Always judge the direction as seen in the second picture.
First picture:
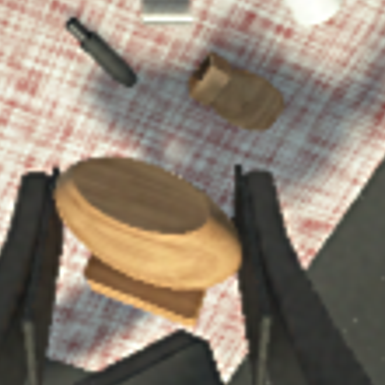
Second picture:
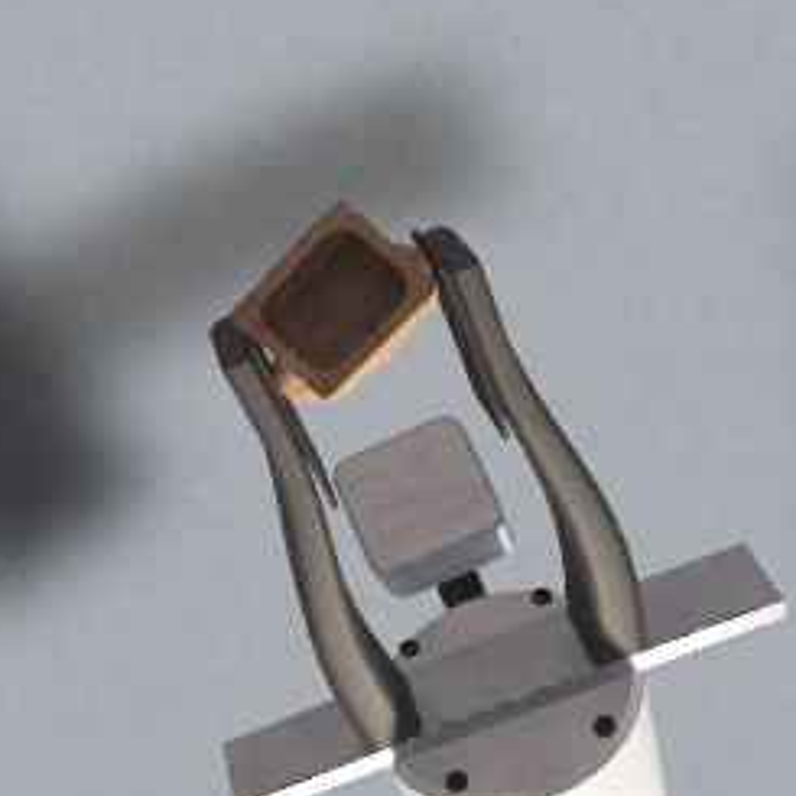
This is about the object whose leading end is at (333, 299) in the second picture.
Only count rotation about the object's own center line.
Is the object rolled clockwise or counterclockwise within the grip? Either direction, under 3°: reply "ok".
counterclockwise

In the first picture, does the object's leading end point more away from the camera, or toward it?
away

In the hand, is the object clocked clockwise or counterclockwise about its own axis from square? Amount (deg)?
22° counterclockwise
